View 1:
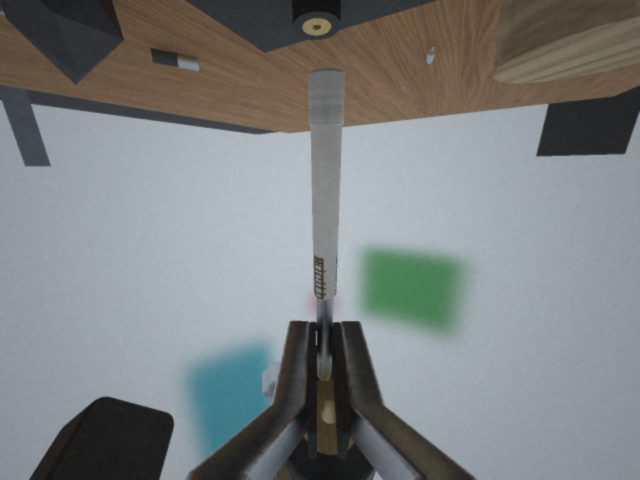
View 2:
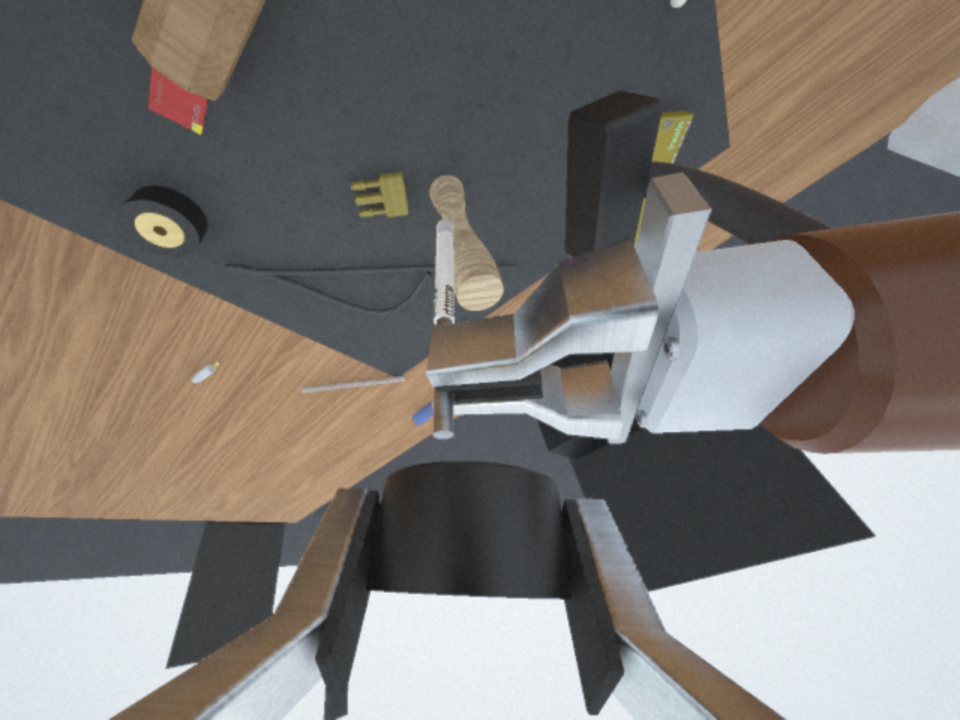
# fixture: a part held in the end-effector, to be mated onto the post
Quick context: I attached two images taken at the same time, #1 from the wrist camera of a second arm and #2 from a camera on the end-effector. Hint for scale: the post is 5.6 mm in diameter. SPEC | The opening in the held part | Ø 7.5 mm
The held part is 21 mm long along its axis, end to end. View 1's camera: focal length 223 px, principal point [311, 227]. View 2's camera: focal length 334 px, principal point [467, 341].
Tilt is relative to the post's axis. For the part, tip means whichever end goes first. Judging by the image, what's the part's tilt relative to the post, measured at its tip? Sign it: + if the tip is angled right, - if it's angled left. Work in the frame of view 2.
4.1°
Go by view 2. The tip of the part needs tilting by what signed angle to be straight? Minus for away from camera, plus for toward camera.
-2.4°
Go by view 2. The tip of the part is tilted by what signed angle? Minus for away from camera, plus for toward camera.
+2.4°
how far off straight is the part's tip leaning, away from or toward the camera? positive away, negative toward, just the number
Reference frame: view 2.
-2.4°
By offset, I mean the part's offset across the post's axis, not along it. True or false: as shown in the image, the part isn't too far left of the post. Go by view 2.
True
